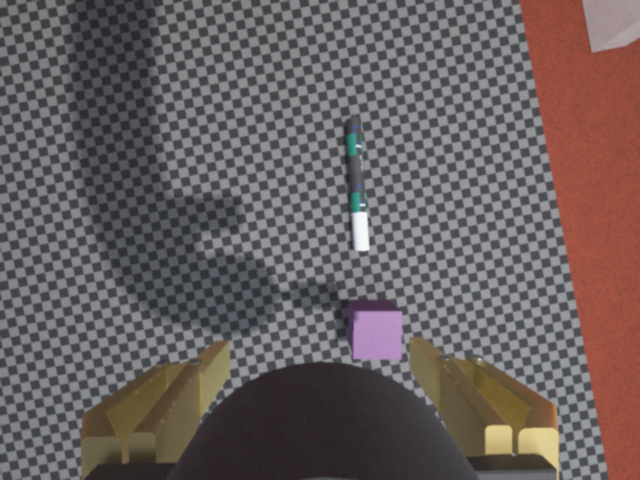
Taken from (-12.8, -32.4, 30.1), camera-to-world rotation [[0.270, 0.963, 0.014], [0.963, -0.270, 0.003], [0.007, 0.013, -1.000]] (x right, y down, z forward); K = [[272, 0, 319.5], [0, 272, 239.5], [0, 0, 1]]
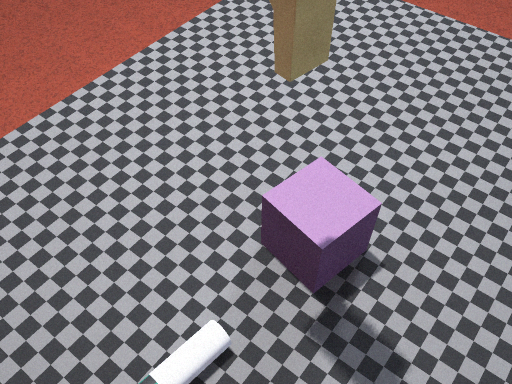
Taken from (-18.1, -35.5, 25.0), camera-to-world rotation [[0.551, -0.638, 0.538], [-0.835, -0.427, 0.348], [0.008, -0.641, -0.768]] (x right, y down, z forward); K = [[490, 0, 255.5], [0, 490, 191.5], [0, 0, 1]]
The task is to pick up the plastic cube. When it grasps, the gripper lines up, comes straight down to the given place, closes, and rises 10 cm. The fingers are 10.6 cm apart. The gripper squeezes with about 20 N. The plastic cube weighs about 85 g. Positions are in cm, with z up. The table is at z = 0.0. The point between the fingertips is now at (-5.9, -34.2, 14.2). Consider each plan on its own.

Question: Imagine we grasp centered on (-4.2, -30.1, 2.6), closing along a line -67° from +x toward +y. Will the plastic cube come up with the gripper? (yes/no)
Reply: no

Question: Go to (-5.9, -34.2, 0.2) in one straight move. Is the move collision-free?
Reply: No.

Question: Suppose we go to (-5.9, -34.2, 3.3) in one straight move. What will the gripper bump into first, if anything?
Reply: The plastic cube

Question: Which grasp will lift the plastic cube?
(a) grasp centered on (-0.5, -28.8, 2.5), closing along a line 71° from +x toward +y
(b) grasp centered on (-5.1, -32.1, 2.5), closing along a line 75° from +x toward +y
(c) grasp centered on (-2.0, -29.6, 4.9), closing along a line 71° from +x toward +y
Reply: (a)

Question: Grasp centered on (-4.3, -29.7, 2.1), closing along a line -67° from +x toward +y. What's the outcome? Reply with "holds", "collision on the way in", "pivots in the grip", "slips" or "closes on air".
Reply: slips

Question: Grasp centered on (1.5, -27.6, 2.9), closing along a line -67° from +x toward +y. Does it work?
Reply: No

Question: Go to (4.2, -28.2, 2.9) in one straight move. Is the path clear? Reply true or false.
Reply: true

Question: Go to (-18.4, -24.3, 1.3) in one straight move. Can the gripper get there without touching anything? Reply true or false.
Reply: true

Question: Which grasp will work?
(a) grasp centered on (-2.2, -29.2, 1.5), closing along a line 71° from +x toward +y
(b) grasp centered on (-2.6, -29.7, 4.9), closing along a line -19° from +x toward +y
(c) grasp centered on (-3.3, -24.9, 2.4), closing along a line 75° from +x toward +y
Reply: (a)
